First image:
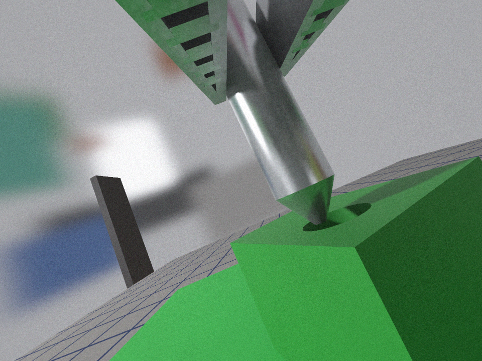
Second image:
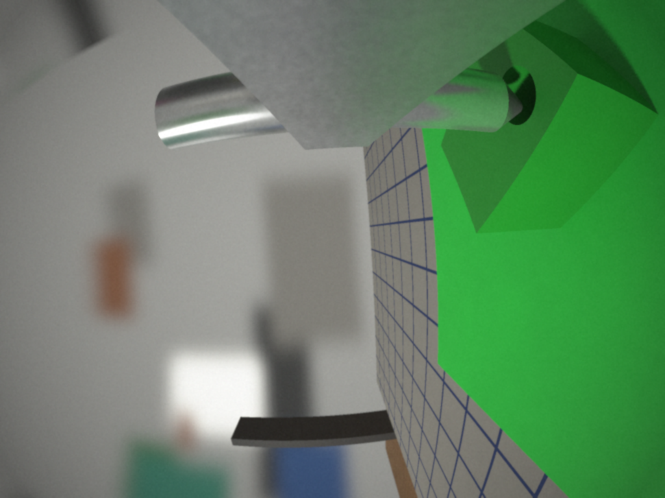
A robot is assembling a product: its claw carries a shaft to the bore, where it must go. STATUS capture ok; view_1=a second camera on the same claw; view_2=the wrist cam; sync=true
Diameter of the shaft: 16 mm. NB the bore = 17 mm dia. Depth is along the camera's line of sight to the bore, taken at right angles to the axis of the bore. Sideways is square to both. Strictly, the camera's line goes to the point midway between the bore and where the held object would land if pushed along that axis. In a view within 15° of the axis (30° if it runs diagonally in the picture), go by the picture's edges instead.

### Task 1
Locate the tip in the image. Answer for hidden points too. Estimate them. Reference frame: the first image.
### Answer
(320, 221)

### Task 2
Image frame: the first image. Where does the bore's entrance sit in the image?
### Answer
(334, 216)

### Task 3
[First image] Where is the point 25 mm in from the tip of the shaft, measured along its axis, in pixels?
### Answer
(278, 135)

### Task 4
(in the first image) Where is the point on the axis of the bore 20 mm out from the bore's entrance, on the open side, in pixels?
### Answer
(298, 146)

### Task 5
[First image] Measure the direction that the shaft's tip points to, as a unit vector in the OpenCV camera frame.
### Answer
[0.41, 0.90, -0.13]

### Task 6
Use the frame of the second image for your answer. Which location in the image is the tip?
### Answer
(518, 106)

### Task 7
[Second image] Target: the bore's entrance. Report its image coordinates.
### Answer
(516, 95)

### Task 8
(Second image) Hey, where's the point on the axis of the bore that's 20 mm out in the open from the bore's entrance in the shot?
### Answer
(452, 85)

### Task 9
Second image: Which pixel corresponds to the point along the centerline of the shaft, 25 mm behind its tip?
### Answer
(436, 95)

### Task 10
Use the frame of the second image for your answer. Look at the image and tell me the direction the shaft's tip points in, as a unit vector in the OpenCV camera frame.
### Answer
[1.00, -0.07, 0.02]

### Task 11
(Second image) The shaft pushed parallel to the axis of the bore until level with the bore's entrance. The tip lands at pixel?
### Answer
(519, 106)

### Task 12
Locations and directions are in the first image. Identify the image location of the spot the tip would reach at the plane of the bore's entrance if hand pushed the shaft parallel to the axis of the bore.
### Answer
(321, 222)
